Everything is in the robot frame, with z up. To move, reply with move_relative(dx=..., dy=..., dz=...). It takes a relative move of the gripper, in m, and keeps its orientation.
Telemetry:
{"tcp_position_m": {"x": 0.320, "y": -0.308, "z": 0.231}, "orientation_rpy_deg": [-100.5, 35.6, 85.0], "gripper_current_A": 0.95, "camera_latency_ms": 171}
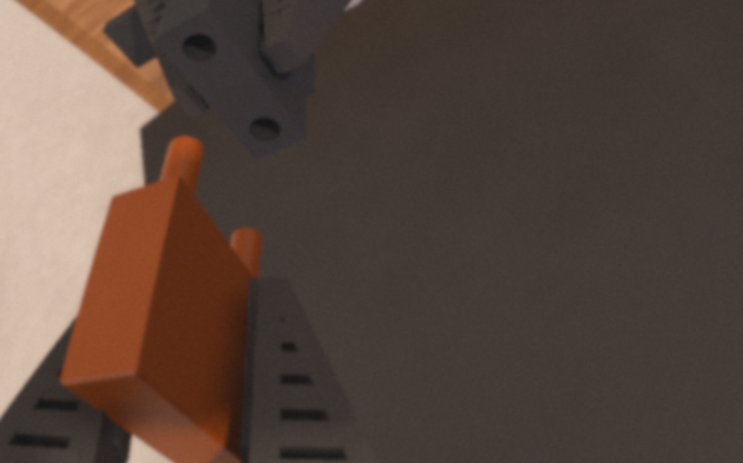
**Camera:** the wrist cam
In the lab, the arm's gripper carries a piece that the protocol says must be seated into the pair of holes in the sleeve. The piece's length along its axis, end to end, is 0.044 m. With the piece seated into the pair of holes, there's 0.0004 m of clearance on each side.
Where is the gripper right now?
{"x": 0.320, "y": -0.308, "z": 0.231}
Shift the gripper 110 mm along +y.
move_relative(dx=0.000, dy=0.110, dz=0.000)
